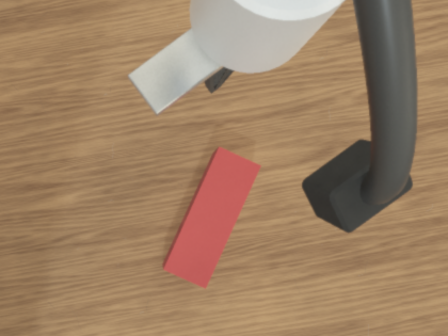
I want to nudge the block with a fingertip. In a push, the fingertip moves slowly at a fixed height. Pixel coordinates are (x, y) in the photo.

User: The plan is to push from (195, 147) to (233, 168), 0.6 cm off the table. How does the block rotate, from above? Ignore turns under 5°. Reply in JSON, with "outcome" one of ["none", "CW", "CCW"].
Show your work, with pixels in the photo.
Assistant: In the photo, it goes mostly right.
The center of mass is at (209, 217).
The push's line passes above the center of mass.
Pushing right, above the center of mass, turns it clockwise.
Answer: {"outcome": "CW"}
